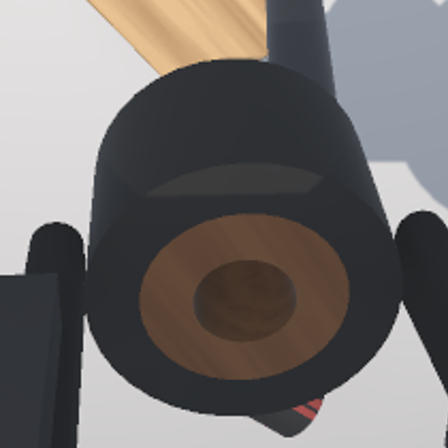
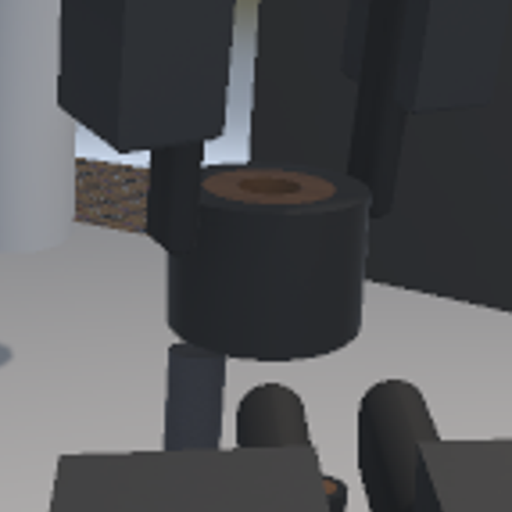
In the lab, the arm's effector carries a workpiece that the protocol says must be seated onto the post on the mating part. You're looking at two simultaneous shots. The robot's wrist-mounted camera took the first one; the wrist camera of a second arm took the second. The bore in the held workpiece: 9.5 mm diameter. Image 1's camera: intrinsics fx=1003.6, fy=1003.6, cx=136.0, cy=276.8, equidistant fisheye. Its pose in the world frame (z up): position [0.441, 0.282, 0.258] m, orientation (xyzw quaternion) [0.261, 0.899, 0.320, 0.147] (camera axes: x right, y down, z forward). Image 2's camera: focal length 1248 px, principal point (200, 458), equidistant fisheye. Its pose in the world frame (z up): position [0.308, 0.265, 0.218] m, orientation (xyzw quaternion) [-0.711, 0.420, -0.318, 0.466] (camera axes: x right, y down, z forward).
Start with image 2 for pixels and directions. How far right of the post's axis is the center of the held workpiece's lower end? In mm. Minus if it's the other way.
9.6

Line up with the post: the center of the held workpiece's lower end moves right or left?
Left

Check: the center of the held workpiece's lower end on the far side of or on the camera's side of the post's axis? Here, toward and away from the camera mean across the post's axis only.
Far side

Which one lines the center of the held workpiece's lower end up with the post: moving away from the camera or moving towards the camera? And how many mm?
Towards, 1.8 mm

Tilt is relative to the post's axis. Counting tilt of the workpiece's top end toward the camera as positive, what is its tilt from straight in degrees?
6.1°

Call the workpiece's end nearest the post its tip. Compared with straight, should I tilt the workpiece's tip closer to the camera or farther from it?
Closer to the camera.

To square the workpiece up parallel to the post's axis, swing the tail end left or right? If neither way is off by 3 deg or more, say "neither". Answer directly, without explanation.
neither

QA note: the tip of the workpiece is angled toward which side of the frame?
Right
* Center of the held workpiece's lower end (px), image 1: (229, 177)
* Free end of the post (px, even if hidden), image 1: (308, 187)
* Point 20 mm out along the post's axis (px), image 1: (315, 306)
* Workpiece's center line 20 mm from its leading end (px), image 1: (243, 291)
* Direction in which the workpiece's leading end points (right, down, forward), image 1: [0.01, -0.60, 0.80]
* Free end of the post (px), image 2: (197, 350)
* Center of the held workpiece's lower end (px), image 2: (263, 325)
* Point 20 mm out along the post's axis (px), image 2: (206, 218)
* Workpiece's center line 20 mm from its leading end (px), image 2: (268, 197)
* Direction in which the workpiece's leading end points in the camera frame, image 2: [-0.02, 0.89, 0.46]
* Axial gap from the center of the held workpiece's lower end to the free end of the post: 4.0 mm
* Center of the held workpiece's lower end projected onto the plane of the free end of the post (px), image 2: (261, 351)
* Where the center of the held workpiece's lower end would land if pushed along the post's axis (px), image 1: (230, 157)

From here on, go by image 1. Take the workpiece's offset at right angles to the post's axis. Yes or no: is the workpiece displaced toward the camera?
Yes
